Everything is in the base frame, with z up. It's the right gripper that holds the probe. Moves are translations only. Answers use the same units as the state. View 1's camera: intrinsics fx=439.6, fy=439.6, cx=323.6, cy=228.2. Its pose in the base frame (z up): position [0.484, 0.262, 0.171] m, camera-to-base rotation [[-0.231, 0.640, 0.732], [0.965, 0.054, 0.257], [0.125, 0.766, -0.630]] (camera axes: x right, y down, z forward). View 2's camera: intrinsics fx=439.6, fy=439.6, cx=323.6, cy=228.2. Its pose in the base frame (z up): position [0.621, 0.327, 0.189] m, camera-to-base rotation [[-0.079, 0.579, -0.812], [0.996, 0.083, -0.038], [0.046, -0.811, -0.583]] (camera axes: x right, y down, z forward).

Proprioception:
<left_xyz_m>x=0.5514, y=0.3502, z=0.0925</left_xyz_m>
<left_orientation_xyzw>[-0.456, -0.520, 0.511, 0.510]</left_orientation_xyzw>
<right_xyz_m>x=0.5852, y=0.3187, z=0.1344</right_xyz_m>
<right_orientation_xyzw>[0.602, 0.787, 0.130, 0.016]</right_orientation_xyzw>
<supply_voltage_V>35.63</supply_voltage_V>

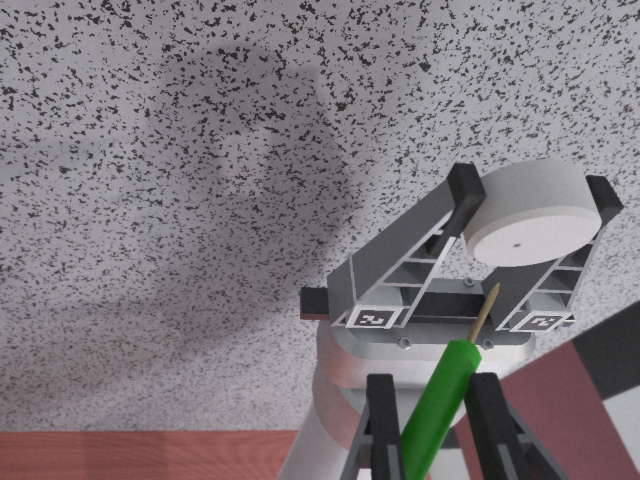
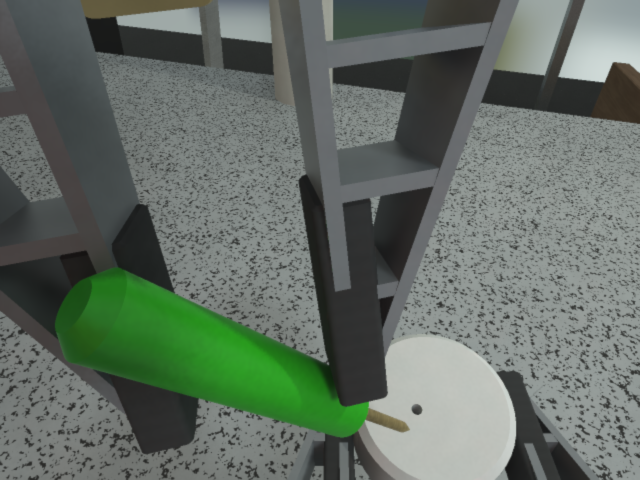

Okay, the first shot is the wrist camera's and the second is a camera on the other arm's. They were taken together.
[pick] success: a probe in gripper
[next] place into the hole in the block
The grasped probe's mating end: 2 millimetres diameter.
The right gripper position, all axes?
x=0.5852, y=0.3187, z=0.1344
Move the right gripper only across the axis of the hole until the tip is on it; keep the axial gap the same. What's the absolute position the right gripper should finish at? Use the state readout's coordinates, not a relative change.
x=0.5782, y=0.3217, z=0.1360
